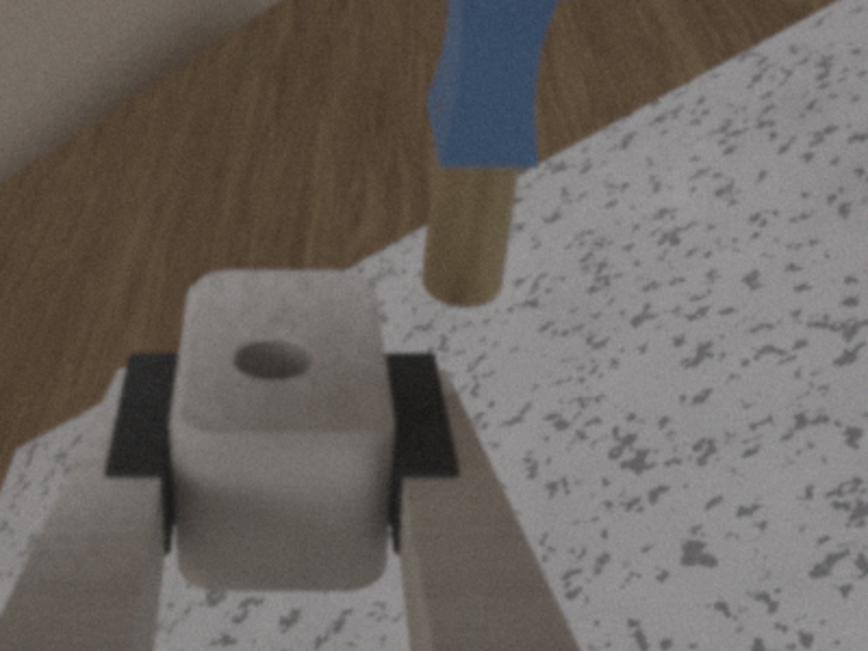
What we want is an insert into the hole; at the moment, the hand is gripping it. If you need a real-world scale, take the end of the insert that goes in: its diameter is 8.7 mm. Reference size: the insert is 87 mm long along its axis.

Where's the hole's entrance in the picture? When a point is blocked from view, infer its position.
(273, 357)

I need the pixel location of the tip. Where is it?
(461, 284)

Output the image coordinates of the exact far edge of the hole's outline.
(276, 337)

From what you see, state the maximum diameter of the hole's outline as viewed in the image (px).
78 px

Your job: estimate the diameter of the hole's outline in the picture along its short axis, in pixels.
41 px

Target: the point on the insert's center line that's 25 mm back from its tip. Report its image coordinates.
(487, 74)

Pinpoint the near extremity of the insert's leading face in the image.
(462, 307)

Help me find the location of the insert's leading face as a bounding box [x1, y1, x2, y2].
[423, 263, 499, 307]

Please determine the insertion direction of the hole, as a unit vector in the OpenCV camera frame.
[0.00, 0.88, 0.48]

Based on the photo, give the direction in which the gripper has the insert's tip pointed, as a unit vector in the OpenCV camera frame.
[-0.01, 0.81, 0.59]

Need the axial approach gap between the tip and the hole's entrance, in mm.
10.3 mm

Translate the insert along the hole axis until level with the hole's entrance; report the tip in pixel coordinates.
(455, 365)

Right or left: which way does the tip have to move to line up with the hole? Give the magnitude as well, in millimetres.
Left, 20.6 mm

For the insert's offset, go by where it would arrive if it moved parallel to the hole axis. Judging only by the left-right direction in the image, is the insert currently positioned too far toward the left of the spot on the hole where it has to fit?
No

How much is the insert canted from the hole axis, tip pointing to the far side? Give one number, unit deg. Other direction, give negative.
7.6

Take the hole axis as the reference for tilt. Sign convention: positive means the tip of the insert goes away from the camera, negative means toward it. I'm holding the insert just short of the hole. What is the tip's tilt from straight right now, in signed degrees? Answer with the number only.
7.6

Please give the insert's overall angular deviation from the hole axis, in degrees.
7.7°
